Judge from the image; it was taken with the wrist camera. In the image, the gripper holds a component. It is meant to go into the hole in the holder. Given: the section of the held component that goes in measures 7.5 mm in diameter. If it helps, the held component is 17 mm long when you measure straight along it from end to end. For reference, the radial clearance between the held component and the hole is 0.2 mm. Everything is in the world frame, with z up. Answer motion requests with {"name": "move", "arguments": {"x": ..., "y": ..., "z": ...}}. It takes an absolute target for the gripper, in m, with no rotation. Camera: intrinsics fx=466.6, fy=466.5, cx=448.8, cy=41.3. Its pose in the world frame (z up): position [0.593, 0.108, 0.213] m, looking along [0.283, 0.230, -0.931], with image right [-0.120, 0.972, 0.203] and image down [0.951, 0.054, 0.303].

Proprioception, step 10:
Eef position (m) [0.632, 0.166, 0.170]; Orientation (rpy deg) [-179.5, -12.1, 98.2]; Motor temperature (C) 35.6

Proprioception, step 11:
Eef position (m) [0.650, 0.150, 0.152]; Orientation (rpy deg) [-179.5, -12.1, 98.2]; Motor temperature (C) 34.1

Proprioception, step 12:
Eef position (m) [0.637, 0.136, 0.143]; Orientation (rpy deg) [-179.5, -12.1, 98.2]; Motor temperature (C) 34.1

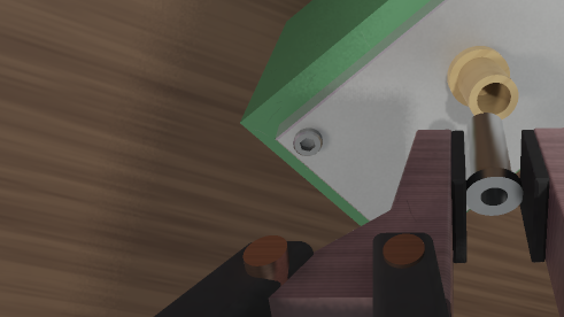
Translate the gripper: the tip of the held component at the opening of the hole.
{"name": "move", "arguments": {"x": 0.635, "y": 0.141, "z": 0.133}}
